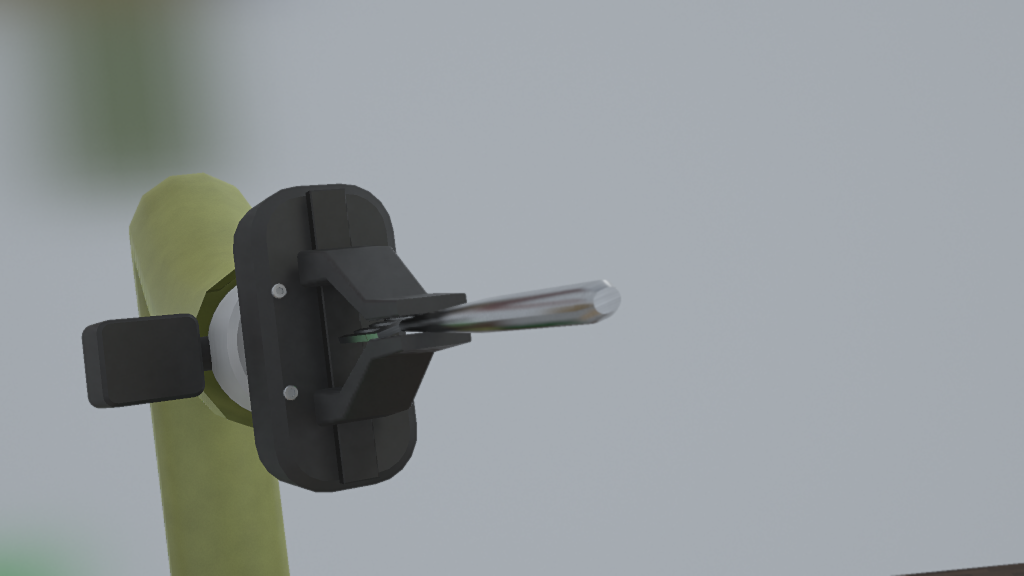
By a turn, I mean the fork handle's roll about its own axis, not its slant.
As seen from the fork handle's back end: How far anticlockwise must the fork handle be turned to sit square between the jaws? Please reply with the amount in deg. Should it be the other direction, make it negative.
15
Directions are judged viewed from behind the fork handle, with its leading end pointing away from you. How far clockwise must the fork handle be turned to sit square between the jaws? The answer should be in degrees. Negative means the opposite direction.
-15
